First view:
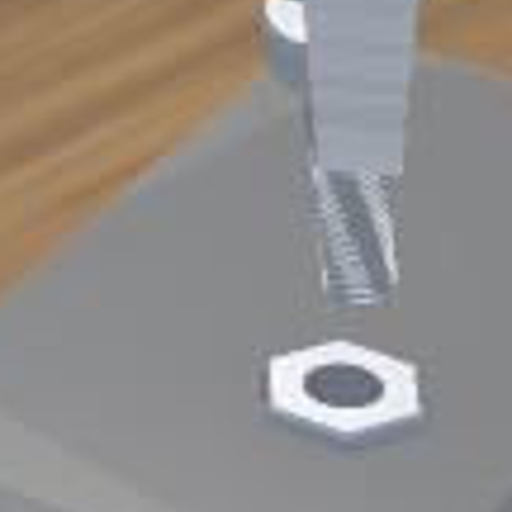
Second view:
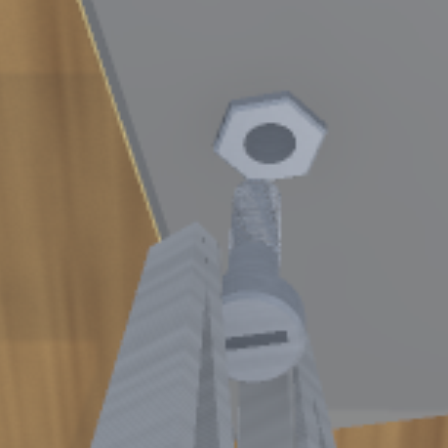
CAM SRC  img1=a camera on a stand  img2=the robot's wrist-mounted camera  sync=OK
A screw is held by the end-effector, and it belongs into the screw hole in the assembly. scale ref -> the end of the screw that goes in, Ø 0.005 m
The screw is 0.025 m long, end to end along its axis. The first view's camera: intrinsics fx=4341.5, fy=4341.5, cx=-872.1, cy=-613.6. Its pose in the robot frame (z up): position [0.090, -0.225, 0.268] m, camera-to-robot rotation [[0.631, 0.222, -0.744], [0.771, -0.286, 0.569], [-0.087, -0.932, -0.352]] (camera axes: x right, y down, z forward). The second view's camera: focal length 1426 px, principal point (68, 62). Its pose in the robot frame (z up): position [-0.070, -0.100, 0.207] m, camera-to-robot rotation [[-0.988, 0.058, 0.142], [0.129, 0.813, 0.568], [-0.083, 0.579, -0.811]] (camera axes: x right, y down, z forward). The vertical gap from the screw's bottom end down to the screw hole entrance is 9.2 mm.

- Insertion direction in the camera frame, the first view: [0.09, 0.93, 0.35]
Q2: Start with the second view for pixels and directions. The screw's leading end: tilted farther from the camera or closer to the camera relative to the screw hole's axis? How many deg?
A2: 12 deg farther
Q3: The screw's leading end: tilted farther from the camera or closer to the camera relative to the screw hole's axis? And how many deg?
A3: 12 deg farther
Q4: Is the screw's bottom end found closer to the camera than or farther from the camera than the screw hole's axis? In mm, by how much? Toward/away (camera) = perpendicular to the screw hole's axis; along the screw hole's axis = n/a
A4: 0.3 mm closer
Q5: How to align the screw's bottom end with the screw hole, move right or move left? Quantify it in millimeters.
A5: 1.5 mm right
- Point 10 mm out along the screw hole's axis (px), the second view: (273, 205)
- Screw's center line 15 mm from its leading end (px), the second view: (253, 276)
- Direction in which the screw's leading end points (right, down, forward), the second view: [0.15, -0.40, 0.90]
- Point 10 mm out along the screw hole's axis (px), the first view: (345, 264)
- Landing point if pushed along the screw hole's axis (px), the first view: (359, 396)
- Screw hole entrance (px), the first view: (343, 385)
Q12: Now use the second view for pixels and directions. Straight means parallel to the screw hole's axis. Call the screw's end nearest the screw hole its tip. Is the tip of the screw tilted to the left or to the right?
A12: The tip is tilted to the right.
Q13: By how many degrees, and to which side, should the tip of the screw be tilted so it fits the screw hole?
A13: 2° to the left
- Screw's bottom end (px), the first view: (360, 284)
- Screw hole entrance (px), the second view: (269, 143)
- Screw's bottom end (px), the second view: (257, 198)
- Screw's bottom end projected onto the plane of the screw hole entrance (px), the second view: (255, 142)
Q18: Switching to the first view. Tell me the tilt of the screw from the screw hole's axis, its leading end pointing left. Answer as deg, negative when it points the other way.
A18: -5
